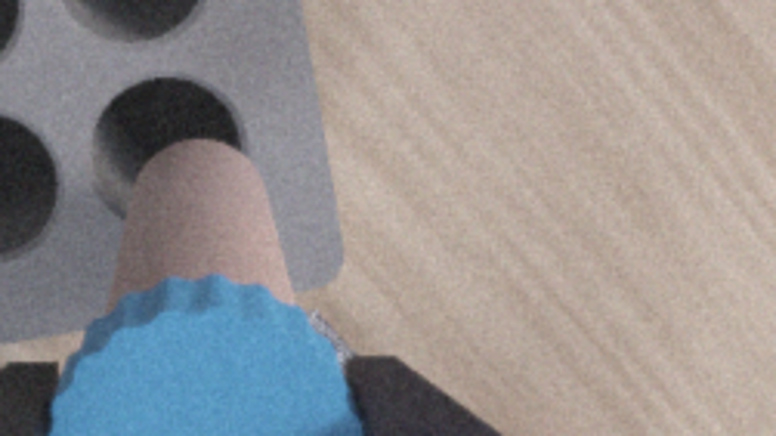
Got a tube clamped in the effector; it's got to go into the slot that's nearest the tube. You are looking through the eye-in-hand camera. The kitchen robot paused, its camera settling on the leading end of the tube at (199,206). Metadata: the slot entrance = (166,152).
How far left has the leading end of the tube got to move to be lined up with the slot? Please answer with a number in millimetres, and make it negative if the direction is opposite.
+5.9
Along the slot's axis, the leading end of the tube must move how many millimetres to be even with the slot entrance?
Hard to tell from nearly end-on: probably 0 to 21 mm. A side view would help.
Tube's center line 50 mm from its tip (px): (200,274)
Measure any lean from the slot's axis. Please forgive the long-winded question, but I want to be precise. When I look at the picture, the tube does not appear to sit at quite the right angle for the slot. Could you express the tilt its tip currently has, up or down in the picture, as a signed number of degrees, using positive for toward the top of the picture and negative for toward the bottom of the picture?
-5°
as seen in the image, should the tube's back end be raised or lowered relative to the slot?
it should be lowered.
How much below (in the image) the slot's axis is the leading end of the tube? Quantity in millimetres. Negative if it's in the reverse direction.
+5.9
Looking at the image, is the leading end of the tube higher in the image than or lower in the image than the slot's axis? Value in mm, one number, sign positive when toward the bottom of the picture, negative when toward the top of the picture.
+5.9
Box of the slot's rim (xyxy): [91, 78, 241, 224]
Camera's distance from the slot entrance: 26.5 cm
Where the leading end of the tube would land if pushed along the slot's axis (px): (198,183)
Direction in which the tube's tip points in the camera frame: [0.00, -0.16, 0.99]
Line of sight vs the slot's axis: 14 degrees
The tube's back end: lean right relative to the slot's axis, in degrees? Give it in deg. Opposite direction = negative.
0
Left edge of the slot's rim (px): (91,152)
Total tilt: 5 degrees
